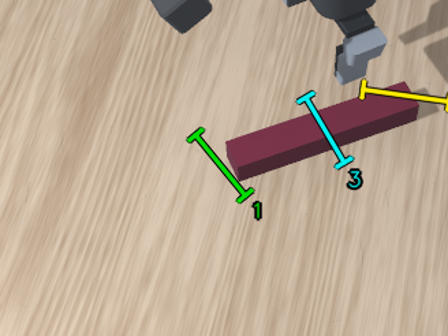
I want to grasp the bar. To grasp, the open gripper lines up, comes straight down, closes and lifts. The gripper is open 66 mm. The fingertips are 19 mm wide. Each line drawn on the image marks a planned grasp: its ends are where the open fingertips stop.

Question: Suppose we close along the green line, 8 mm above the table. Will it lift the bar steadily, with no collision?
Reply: No
